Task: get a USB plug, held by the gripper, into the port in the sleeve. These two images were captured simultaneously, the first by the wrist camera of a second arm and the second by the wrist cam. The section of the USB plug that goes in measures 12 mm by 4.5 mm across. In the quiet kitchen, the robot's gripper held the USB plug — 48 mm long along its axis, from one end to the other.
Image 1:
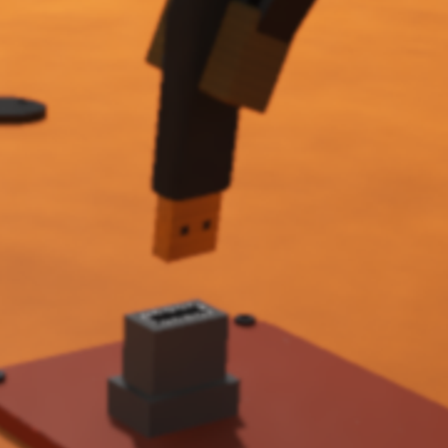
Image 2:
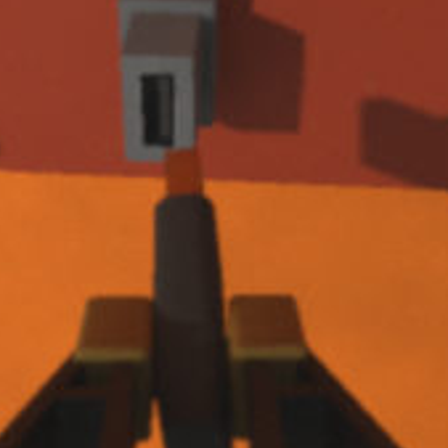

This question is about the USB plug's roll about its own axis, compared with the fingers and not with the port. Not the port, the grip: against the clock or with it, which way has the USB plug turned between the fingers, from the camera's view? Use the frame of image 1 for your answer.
against
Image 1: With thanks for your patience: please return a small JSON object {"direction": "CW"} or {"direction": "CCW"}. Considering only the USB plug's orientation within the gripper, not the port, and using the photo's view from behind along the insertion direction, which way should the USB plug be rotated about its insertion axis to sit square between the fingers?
{"direction": "CW"}
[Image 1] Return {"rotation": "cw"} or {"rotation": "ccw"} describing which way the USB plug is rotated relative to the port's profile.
{"rotation": "ccw"}
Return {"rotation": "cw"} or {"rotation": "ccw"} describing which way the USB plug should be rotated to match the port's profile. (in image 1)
{"rotation": "cw"}
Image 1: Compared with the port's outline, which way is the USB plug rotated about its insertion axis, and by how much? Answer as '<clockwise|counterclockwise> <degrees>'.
counterclockwise 6
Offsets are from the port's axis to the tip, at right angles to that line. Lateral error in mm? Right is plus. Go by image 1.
0.9 mm
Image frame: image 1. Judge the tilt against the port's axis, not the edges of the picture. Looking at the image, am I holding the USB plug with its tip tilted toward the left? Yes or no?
Yes
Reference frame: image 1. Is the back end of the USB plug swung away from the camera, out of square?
No
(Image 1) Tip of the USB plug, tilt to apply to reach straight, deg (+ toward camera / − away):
5°
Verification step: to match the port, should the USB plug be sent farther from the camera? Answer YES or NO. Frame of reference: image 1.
YES
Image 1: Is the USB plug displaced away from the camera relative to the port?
No
